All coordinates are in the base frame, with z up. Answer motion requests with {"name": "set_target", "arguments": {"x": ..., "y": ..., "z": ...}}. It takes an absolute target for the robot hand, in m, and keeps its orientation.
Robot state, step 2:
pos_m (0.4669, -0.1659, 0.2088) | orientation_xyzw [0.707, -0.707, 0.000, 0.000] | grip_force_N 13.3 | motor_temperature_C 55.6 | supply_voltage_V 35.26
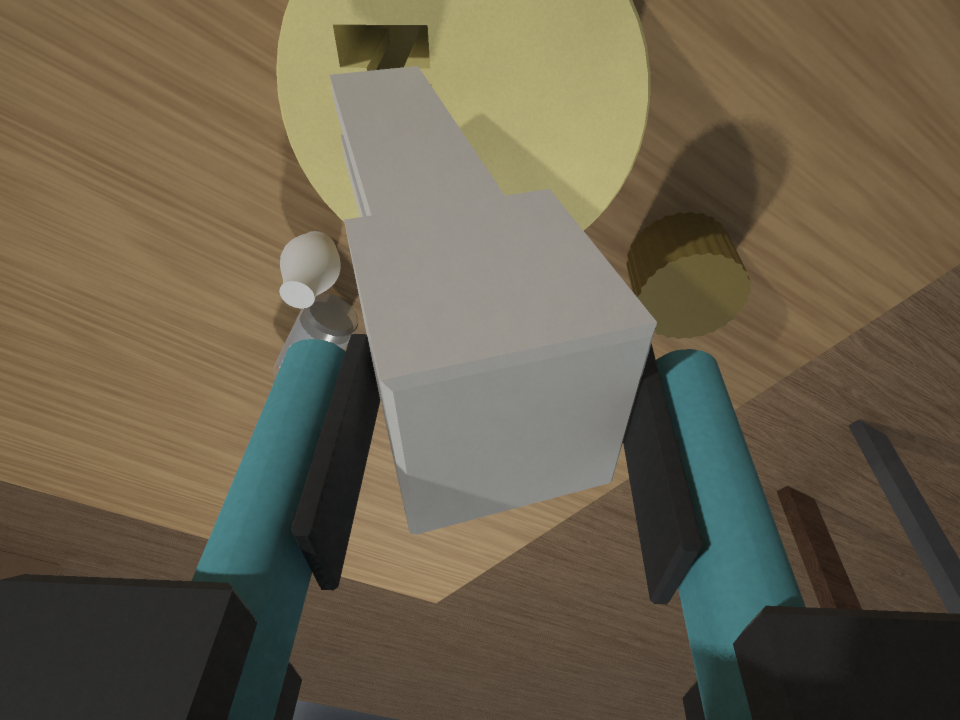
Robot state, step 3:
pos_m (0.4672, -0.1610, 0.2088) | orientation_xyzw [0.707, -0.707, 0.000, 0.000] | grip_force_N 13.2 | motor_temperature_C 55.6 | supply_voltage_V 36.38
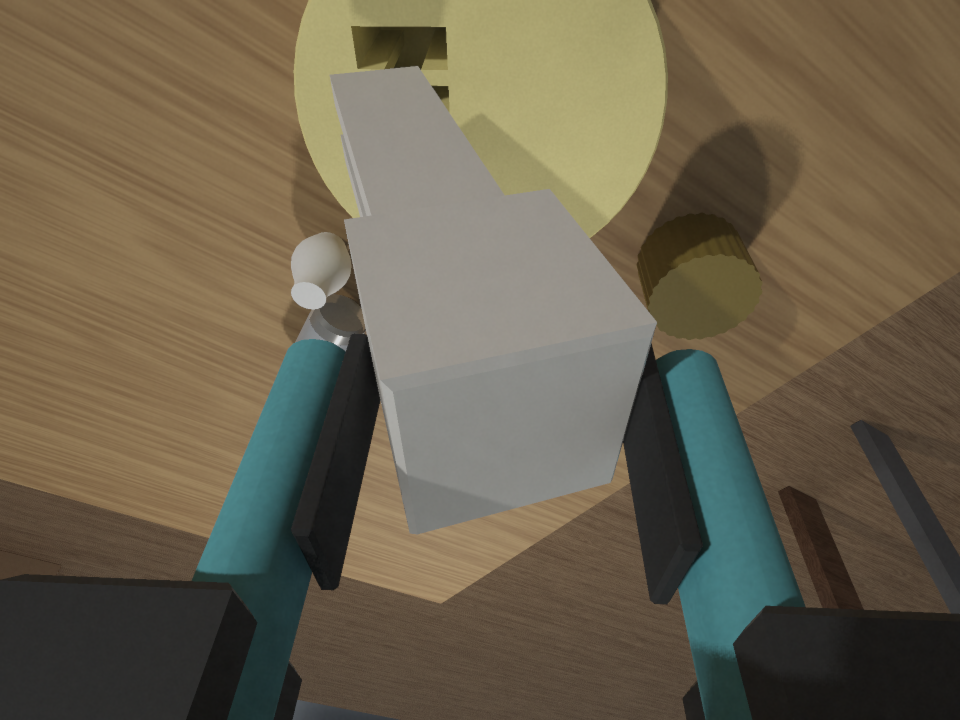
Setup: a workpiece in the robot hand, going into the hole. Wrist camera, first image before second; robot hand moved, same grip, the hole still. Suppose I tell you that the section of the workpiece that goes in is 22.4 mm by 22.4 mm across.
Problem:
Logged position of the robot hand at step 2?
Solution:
(0.4669, -0.1659, 0.2088)
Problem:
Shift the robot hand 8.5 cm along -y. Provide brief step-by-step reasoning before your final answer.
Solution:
Now at (0.4672, -0.1610, 0.2088)
Move by (0.0000, -0.0850, 0.0000)
x: 0.4672 + 0.0000 = 0.4672
y: -0.1610 - 0.0850 = -0.2460
z: 0.2088 + 0.0000 = 0.2088
=> {"name": "set_target", "arguments": {"x": 0.4672, "y": -0.2460, "z": 0.2088}}
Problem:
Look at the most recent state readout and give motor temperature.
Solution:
55.6 C
